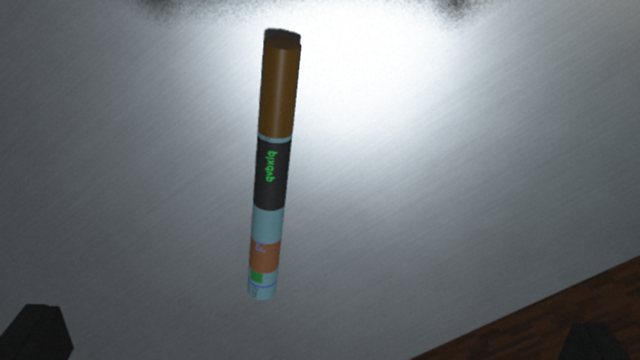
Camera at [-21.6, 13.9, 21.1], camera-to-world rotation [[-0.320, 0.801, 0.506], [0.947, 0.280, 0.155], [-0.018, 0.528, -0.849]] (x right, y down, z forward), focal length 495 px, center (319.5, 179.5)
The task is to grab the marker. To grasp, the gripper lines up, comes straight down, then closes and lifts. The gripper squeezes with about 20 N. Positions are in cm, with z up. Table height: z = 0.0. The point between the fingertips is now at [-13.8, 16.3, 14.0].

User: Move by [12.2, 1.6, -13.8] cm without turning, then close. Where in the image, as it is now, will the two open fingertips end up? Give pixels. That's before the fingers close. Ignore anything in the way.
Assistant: [191, 284] and [370, 290]

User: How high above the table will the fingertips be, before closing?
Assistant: 0.2 cm

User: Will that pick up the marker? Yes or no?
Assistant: Yes

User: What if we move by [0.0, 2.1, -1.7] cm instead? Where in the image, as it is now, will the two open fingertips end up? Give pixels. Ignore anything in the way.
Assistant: [189, 292] and [611, 306]

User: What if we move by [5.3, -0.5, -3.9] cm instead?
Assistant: [94, 334] and [408, 344]

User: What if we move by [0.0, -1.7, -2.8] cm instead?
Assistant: [49, 224] and [459, 237]

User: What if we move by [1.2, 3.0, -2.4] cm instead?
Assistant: [219, 314] and [599, 326]
